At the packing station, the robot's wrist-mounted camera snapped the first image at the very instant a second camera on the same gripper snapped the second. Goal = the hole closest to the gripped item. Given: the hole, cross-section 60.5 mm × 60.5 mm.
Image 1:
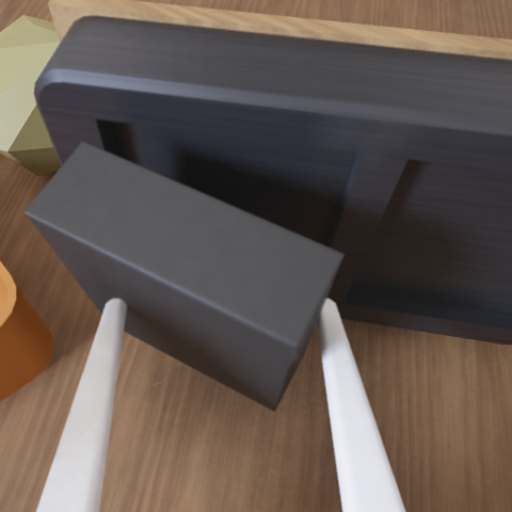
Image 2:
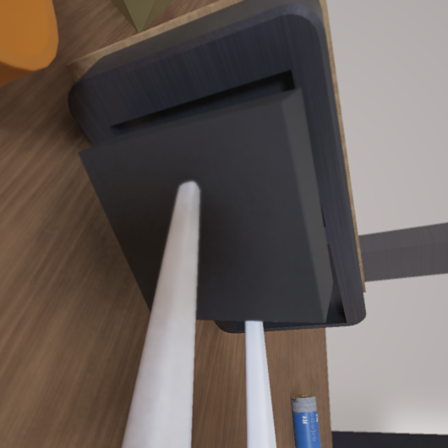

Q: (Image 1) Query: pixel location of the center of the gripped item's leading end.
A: (214, 266)
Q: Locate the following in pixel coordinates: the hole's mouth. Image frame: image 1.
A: (225, 226)
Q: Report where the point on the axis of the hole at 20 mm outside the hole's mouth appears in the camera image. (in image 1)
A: (211, 284)
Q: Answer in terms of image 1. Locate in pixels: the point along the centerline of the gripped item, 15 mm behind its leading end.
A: (184, 313)
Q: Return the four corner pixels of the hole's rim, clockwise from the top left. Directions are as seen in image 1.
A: (95, 118), (362, 153), (313, 299), (139, 271)
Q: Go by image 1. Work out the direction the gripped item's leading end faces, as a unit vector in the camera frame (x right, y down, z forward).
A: [0.48, -0.82, 0.31]
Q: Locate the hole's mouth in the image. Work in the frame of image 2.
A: (226, 180)
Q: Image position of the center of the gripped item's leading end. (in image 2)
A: (226, 208)
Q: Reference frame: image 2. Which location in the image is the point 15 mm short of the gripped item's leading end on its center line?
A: (208, 229)
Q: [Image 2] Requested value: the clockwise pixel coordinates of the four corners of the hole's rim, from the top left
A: (108, 126), (291, 69), (325, 227), (186, 249)
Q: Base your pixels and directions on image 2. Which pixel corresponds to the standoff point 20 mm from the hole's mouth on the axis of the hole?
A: (217, 218)
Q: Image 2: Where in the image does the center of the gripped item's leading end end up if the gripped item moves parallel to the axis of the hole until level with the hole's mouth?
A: (232, 179)
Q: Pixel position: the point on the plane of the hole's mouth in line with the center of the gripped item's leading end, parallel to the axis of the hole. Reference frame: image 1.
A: (225, 220)
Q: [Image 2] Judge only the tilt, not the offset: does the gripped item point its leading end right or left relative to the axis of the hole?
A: right
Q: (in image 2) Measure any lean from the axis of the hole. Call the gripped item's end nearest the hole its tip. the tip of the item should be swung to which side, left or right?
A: left
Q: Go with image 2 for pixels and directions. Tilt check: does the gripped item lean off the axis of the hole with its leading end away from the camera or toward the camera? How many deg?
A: 13 degrees away
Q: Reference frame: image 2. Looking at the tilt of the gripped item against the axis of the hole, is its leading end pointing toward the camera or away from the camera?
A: away
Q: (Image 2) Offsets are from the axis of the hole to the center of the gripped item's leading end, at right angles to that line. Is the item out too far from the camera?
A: No
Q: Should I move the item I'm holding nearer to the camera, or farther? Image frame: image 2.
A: I should move it farther.
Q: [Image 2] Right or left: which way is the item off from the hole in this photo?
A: It's off to the right.
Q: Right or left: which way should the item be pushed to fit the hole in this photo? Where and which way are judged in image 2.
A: It should be pushed to the left.
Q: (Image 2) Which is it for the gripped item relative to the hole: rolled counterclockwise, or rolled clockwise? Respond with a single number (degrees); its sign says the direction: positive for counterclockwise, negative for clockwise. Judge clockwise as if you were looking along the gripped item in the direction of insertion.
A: 0
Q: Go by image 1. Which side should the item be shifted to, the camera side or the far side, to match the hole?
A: The far side, 2.5 mm.
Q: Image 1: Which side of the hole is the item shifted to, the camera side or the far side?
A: The camera side, 2.5 mm.
